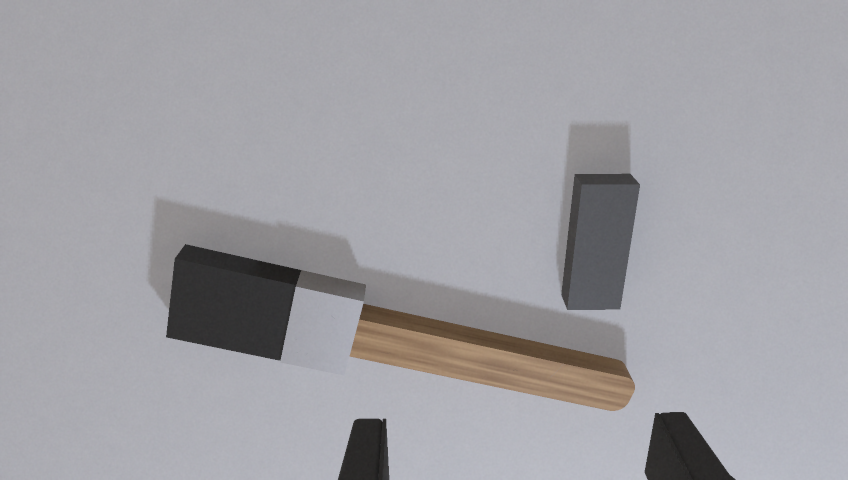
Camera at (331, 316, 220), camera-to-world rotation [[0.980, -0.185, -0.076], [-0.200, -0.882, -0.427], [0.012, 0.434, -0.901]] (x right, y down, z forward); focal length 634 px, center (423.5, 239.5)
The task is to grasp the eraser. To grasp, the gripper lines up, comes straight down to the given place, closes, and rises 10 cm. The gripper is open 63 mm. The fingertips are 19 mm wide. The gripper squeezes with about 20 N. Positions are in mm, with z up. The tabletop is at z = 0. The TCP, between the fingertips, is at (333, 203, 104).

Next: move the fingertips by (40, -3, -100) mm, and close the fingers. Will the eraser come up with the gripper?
Yes.

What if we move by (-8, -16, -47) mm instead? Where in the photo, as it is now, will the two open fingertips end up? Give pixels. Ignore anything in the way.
(381, 381) and (578, 377)

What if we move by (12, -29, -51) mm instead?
(447, 396) and (637, 392)

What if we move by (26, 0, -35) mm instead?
(481, 345) and (700, 341)

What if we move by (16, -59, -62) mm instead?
(473, 436) and (644, 433)
